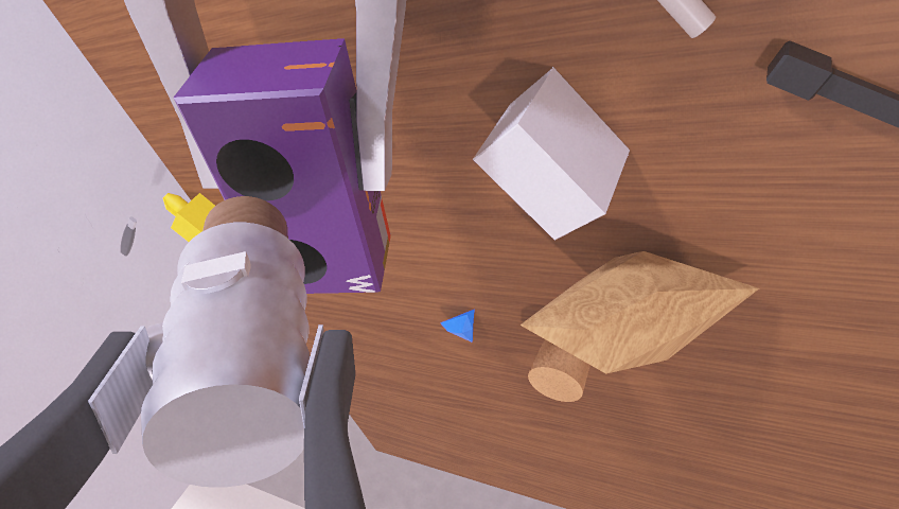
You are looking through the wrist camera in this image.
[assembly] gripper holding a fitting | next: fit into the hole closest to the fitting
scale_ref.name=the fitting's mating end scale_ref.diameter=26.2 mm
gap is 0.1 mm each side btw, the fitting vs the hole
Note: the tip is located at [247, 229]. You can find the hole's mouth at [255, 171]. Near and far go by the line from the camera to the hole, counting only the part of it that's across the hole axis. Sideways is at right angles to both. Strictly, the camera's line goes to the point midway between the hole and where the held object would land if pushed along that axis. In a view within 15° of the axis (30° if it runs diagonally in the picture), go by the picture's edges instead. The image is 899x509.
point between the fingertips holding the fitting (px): [238, 350]
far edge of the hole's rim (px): [244, 196]
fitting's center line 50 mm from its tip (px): [238, 329]
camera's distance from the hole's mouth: 20.4 cm
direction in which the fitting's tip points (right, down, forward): [-0.25, -0.55, 0.80]
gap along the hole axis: 19.7 mm
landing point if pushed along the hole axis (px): [264, 191]
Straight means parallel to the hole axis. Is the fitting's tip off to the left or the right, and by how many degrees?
The left, 9.2°
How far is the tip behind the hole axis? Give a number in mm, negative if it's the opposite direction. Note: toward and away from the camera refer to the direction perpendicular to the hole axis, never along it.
7.1
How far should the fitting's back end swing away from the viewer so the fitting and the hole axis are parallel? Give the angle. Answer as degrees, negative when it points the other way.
18.2
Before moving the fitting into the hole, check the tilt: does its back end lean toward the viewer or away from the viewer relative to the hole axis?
toward
